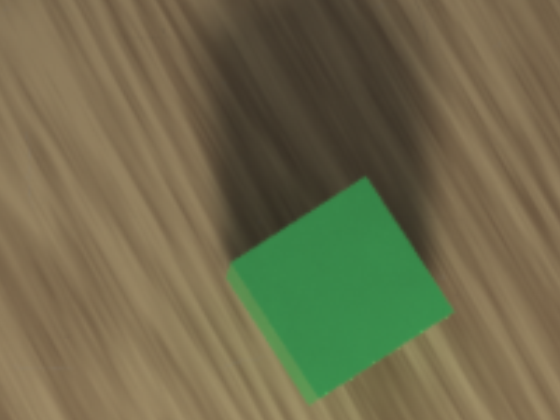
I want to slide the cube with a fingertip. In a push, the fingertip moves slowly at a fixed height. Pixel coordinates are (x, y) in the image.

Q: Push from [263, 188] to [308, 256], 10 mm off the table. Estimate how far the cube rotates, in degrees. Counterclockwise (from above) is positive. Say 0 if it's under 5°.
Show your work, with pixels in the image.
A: In the image, it goes mostly down.
The center of mass is at [336, 294]. Projected to the push's height, it's at [332, 298].
The push's line passes through the center of mass.
Pushing down, through the center of mass, slides it with almost no turn.
Answer: 0
